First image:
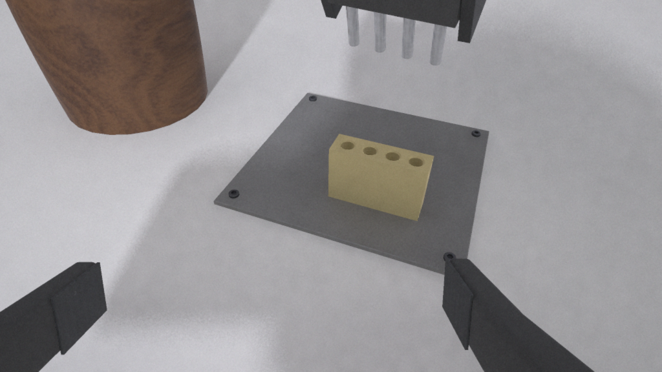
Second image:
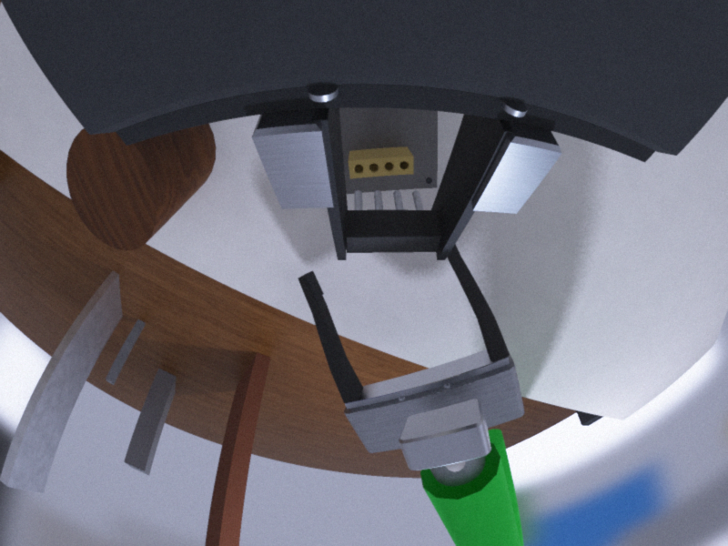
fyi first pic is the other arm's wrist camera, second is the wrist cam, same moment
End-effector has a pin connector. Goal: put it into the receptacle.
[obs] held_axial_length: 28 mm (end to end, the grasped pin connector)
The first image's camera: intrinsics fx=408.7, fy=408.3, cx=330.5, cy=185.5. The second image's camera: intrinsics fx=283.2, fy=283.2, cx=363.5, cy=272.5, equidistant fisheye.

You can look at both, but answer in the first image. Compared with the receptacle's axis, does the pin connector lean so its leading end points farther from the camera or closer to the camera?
farther
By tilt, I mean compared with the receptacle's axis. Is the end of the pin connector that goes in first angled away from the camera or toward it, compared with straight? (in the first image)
away
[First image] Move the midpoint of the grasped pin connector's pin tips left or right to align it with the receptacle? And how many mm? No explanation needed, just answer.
0.0 mm
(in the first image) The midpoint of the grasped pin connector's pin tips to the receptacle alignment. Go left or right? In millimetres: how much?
0.0 mm
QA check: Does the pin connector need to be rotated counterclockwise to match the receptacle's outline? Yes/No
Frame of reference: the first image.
Yes
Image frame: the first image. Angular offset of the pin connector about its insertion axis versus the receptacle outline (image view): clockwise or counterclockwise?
clockwise
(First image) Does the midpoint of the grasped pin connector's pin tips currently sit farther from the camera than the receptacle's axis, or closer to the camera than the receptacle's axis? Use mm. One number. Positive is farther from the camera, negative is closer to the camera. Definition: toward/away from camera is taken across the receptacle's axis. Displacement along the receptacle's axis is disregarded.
-0.2
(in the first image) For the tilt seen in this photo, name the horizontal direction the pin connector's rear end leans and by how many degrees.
Left, 4°
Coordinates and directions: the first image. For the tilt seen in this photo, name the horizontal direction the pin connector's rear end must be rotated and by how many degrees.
Right, 4°
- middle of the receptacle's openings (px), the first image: [381, 152]
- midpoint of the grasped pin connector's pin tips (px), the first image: [393, 51]
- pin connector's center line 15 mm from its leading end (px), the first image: [395, 3]
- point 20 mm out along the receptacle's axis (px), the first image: [387, 100]
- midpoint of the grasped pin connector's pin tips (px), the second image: [387, 193]
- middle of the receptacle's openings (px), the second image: [381, 167]
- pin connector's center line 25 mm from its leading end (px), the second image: [393, 238]
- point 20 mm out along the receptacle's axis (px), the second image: [384, 179]
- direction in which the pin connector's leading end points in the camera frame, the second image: [-0.03, -0.83, 0.56]
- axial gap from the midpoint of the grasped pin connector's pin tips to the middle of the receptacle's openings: 35.6 mm
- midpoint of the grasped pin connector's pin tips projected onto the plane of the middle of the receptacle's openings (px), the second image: [381, 167]
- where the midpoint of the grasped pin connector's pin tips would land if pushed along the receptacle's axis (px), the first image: [381, 153]
